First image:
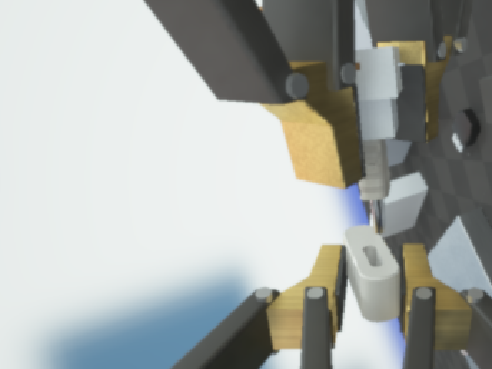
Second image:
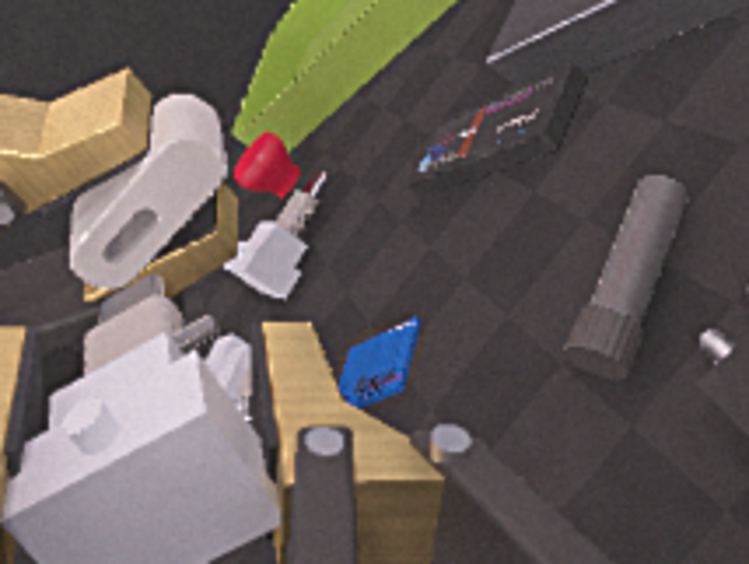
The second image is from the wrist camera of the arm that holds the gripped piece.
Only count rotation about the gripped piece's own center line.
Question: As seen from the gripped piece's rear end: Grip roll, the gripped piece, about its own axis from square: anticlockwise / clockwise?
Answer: anticlockwise
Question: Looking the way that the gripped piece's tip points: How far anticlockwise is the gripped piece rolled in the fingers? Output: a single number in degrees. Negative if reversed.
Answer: 30.3
